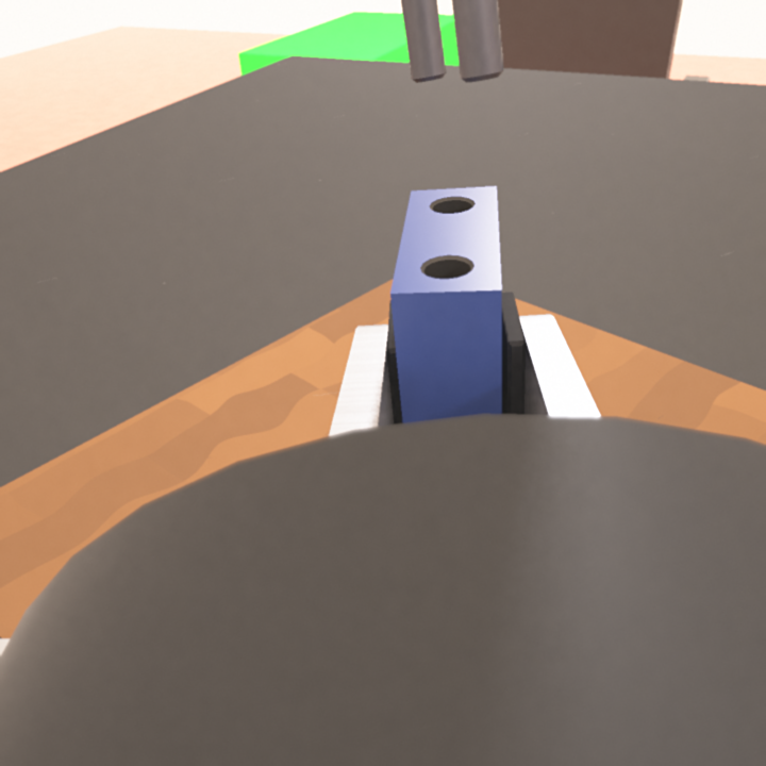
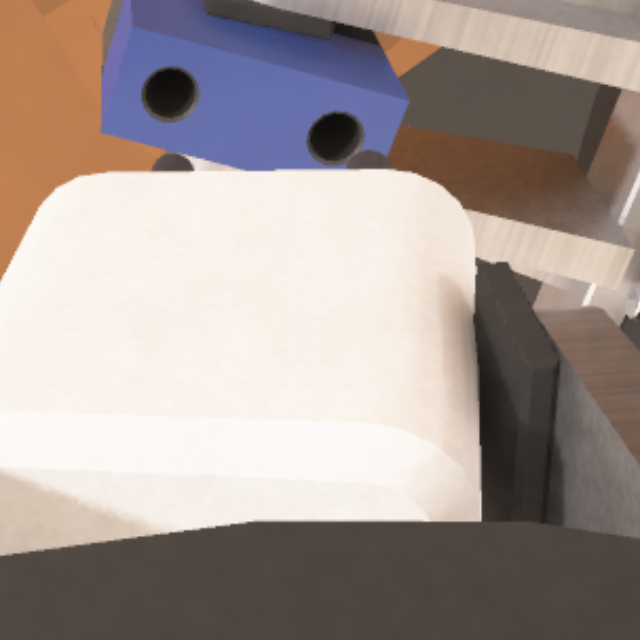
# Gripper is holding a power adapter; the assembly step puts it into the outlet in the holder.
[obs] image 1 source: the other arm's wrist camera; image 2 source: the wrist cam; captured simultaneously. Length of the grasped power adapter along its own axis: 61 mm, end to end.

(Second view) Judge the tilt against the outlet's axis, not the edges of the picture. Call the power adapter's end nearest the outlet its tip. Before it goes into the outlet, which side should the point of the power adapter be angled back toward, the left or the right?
It should be angled back toward the left.
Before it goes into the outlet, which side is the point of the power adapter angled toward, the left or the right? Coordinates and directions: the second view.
It's angled toward the right.
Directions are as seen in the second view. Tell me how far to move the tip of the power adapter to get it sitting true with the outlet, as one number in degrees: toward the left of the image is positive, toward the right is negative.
11°
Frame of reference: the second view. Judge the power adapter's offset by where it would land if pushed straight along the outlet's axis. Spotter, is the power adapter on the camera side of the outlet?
Yes
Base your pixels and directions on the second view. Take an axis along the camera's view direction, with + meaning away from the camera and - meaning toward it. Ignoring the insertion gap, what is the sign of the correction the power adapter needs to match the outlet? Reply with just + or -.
+
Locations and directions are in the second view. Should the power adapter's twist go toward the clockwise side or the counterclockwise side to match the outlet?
clockwise
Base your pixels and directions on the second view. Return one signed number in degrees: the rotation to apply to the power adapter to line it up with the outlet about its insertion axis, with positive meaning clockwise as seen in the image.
21
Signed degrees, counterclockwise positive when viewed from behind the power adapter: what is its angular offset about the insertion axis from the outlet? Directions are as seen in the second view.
+21
